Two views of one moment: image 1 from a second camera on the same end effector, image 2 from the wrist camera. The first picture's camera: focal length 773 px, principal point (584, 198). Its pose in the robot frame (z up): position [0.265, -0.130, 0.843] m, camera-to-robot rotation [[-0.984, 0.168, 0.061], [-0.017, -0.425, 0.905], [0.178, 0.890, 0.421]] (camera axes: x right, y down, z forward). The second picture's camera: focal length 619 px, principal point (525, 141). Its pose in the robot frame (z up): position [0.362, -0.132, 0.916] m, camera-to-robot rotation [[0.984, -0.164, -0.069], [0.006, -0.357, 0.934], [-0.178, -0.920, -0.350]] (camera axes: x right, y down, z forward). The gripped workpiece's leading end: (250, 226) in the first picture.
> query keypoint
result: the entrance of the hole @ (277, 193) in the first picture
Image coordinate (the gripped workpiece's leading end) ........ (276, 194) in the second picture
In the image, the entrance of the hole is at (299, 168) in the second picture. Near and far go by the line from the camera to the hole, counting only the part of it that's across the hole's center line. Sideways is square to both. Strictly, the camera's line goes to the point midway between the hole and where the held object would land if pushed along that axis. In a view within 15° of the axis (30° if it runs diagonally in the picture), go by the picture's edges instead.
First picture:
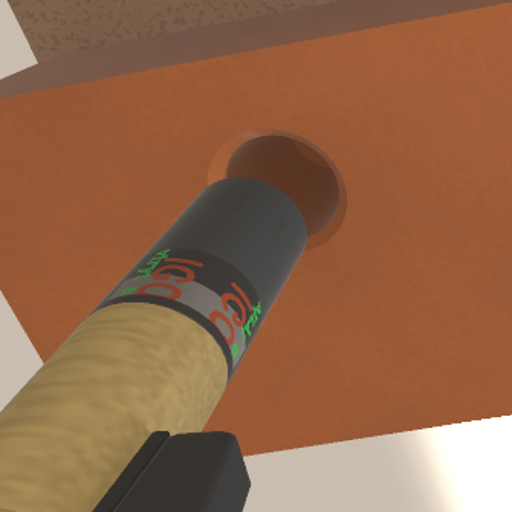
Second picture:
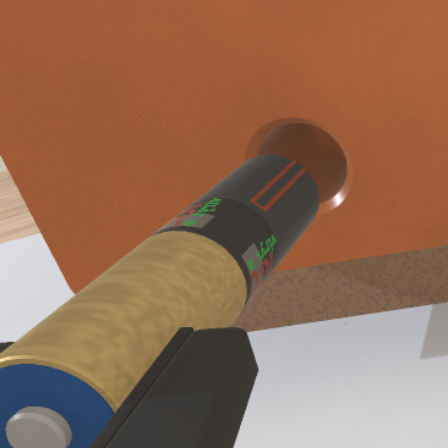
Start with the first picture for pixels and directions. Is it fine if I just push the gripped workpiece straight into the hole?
Yes. It's lined up and straight, so slide it straight in.
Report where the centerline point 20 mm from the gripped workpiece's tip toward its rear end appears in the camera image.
(182, 320)
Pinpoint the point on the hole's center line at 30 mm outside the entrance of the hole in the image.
(179, 313)
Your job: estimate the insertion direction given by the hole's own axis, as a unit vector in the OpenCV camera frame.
[-0.02, -0.42, 0.91]
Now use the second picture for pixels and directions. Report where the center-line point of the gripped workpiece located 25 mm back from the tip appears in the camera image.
(196, 275)
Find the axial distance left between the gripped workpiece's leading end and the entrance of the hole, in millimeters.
10.4 mm
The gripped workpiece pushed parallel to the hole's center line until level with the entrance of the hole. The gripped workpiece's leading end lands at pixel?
(298, 169)
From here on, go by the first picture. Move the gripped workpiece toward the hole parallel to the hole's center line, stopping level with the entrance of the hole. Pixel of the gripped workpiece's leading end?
(278, 192)
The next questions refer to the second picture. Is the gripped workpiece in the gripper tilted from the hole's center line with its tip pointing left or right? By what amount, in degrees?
Right, 2.0°
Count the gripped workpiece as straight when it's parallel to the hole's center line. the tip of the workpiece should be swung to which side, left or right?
left
